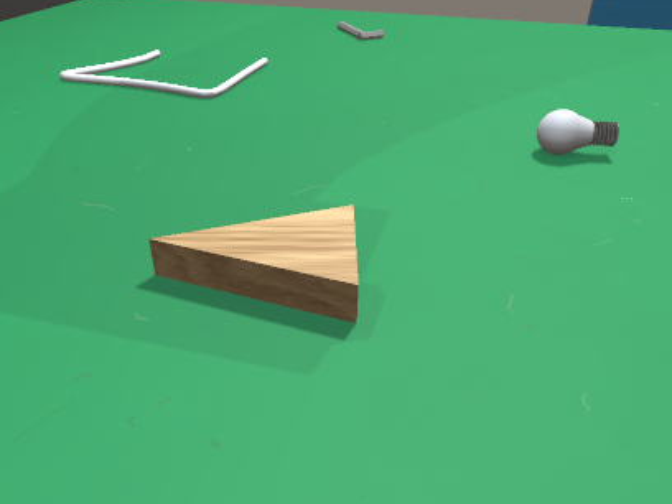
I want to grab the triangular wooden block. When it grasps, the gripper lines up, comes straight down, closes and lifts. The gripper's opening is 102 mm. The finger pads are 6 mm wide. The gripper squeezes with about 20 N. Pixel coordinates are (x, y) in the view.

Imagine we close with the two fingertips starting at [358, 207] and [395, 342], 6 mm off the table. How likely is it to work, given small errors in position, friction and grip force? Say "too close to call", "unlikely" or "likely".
unlikely
